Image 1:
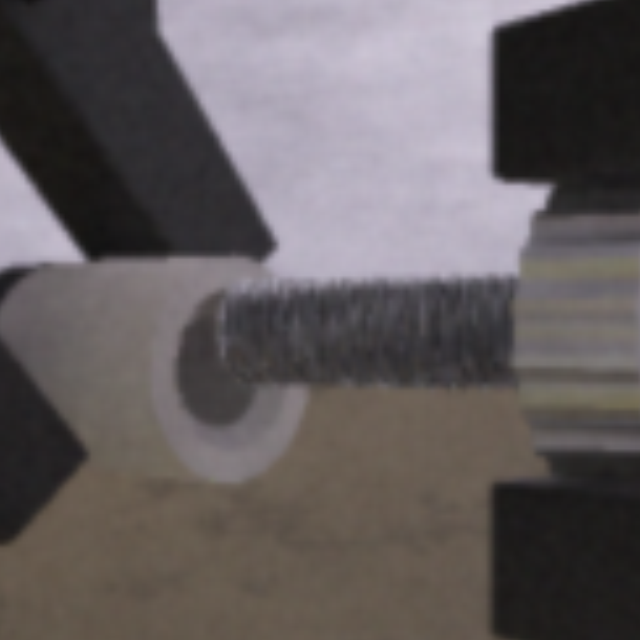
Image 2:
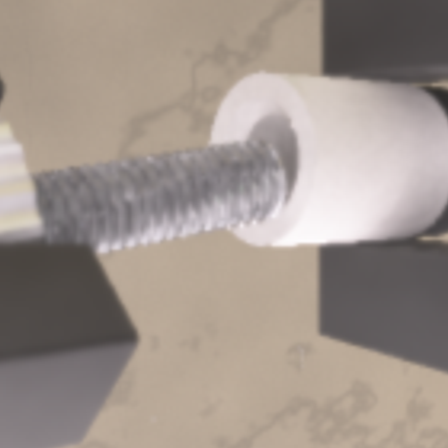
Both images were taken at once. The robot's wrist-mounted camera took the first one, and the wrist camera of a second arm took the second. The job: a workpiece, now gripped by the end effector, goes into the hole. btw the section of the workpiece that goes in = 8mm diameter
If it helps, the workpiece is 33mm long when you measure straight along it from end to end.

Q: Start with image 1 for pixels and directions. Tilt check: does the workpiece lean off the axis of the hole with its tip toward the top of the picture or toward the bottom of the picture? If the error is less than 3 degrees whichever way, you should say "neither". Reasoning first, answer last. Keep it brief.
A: Tip at (245, 332)
20 mm back along its center line: (496, 331)
If it were straight, that would be at (467, 332)
The difference has a component of 1.7 px toward the top of the picture
At about 15.18 px/mm, that's 1.7 / 15.18 = 0.1 mm
Its rear end leans asin(0.1 / 20) = 0° that way
Answer: neither

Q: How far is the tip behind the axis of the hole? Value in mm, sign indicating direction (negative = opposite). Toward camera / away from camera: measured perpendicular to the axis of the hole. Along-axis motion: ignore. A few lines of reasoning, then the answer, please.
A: Image 1: tip at (245, 332), hole at (234, 369)
Image 2: tip at (264, 179), hole at (258, 159)
Let g be the gap along the axis, d the offset away from image 1's camera, and s the offset downward in image 1
s ≈ -2.7 mm
In image 1 it looks 0.7 mm out along the axis: 0.72 g + 0.7 d + 0.01 s = 0.7
In image 2 it looks 1.9 mm across the axis (down is positive): 0.77 d - 0.64 s = 1.9
Solving: g = 0.8 mm, d = 0.2 mm
Answer: +0.2

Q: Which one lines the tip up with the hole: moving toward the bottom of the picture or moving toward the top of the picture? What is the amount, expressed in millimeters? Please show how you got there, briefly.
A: Tip at (245, 332), hole at (234, 369)
Gap along the axis ≈ 0.8 mm
Pushed straight in, it lands at (236, 332)
Its miss has a component of 37.0 px toward the top of the picture
Scale that way ≈ 13.66 px/mm
Offset = 37.0 / 13.66 = 2.7 mm
Answer: down, 2.7 mm

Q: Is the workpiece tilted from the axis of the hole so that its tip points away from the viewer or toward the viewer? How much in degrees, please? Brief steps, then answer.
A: Tip at (245, 332)
20 mm back along its center line: (496, 331)
If it were straight, that would be at (467, 332)
The difference has a component of 33.5 px away from the viewer
At about 8.85 px/mm, that's 33.5 / 8.85 = 3.8 mm
Its rear end leans asin(3.8 / 20) = 11° that way, so its tip points toward the viewer
Answer: toward, 11 degrees
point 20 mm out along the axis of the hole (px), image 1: (455, 374)
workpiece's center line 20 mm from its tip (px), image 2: (64, 214)
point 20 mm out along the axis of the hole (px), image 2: (71, 156)
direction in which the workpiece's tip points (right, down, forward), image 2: [0.86, -0.14, 0.49]
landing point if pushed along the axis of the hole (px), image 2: (271, 179)

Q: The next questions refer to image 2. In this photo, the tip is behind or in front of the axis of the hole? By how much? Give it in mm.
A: in front, 1.9 mm

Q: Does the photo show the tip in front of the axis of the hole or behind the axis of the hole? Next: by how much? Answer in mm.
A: in front, 1.9 mm

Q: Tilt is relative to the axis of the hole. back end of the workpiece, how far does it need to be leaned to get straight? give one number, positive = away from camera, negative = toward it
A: -7°

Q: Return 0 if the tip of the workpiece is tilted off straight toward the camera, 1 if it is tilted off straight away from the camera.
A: 0
